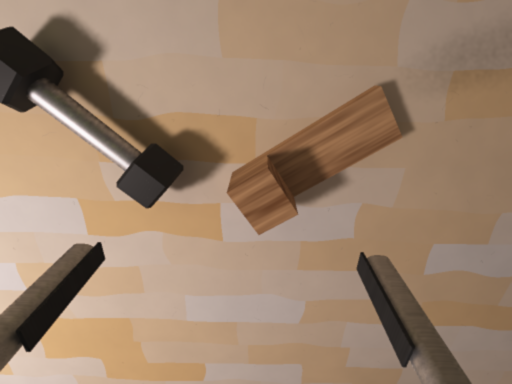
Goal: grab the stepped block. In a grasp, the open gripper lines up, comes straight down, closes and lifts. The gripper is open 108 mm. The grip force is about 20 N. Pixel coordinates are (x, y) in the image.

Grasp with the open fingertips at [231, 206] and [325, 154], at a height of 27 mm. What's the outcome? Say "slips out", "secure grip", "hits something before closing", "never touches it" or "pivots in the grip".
secure grip
